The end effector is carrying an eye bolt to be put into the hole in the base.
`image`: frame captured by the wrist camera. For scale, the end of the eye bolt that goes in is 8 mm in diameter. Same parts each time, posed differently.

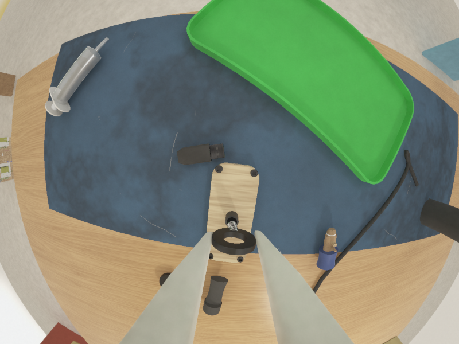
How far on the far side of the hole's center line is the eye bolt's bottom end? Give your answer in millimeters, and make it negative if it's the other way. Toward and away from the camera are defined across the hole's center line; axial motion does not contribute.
1.7

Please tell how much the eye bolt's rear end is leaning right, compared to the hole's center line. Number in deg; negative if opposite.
3

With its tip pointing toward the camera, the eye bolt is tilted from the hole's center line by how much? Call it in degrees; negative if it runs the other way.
0

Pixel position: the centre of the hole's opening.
x=231, y=221

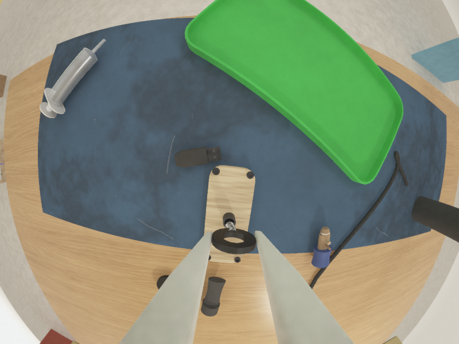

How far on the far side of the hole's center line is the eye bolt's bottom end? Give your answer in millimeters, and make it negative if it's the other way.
-0.1

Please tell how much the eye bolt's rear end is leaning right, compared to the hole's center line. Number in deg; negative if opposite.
4

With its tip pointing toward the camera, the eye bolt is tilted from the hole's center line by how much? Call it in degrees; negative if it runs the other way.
-1

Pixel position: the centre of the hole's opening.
x=229, y=222

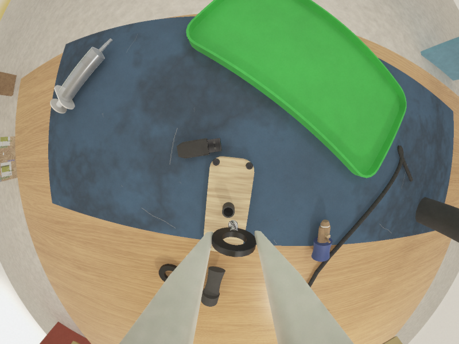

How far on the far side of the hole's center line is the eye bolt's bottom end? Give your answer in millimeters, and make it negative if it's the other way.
5.4

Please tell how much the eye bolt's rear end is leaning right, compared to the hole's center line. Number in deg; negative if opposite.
2

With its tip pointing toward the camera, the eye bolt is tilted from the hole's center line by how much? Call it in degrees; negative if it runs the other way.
3

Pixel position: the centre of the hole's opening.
x=228, y=212

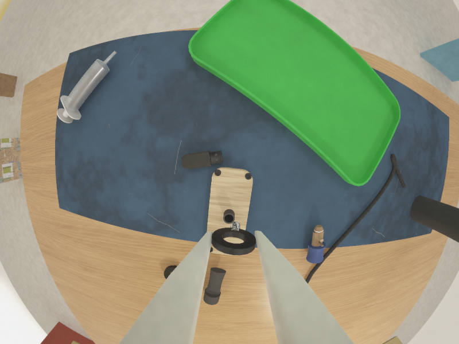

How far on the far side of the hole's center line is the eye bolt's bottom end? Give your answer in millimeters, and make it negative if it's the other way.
-5.1

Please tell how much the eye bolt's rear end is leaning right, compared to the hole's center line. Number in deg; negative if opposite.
-3

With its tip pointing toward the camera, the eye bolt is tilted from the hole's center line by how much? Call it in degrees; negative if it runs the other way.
-1

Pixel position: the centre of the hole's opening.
x=228, y=218

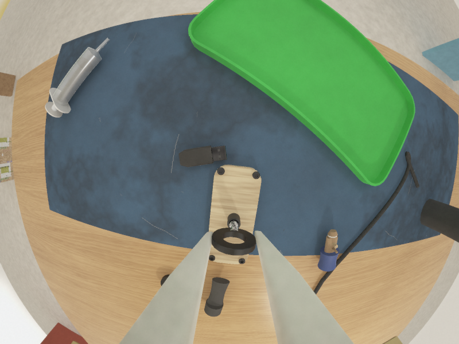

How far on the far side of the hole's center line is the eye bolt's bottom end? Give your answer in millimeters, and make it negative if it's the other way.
-0.2

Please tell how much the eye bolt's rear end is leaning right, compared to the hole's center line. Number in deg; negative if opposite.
0

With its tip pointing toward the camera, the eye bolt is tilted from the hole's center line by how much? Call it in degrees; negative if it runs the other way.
0

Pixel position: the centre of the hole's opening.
x=233, y=224

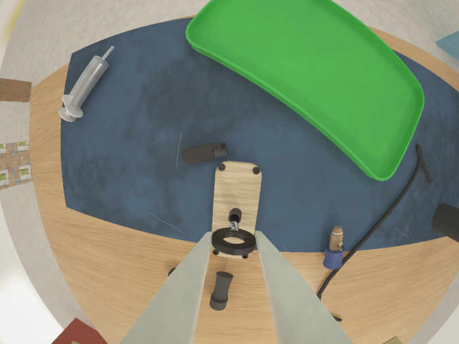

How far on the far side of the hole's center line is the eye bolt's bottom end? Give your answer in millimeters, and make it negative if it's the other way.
2.6

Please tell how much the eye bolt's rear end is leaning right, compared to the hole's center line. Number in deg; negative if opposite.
6

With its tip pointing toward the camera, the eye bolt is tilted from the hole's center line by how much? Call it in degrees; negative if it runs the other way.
-2

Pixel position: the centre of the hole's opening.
x=234, y=218

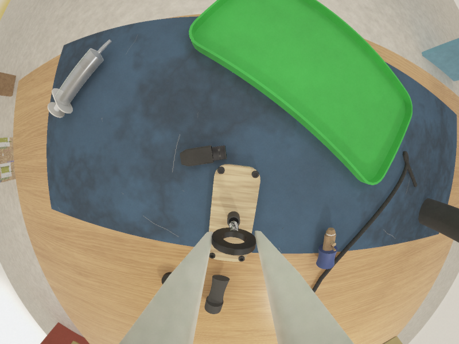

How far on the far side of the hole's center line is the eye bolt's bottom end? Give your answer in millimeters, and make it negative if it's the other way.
0.0

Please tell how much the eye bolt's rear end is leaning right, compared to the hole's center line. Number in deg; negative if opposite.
0

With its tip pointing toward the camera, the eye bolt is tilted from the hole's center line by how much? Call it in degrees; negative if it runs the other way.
0

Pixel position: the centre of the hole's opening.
x=233, y=221

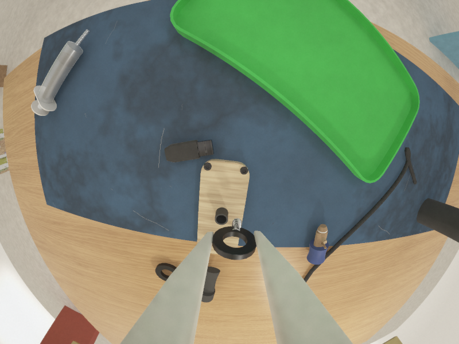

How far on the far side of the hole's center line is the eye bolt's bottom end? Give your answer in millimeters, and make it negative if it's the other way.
-0.7

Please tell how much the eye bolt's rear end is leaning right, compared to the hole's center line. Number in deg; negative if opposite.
-6

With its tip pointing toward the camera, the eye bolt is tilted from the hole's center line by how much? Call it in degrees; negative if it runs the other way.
2

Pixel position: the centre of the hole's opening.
x=221, y=219
